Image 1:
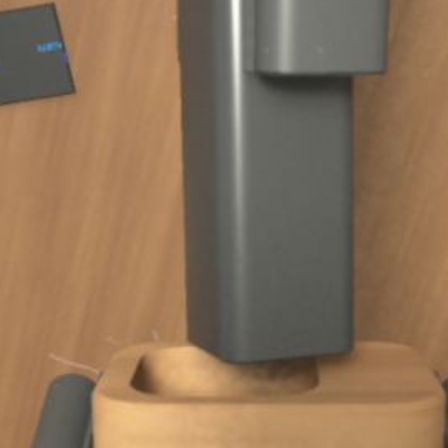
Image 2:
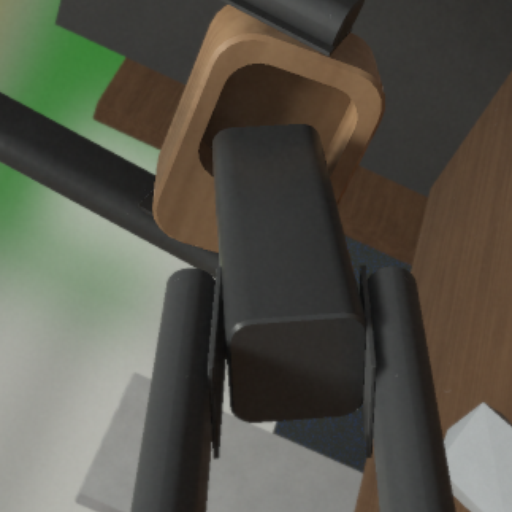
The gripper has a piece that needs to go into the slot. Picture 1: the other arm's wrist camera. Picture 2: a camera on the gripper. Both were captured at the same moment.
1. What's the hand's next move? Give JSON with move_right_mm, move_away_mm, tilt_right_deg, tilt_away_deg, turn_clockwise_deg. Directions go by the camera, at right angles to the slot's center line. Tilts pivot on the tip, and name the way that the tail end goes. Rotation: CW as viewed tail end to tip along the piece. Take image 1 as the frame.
{"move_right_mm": -5.8, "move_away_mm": -0.1, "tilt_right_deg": 1, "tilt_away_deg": -3, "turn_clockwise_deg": 23}
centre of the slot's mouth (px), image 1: (226, 369)
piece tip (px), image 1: (269, 346)
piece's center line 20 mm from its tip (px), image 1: (266, 199)
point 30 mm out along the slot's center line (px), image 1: (224, 148)
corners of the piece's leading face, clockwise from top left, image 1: (184, 341), (302, 330), (359, 352), (230, 366)
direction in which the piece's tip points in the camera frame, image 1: [0.01, 0.99, 0.15]
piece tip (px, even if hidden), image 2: (266, 171)
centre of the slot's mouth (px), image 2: (277, 135)
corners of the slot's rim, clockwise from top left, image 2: (237, 53), (369, 99), (314, 210), (188, 170)
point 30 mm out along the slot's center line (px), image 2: (285, 231)
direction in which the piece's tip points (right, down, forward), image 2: [-0.10, -0.55, 0.83]
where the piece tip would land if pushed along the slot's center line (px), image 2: (266, 161)
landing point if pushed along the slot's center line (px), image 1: (269, 369)

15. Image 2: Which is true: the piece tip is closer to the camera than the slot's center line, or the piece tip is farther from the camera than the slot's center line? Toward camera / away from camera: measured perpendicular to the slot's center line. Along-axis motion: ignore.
farther
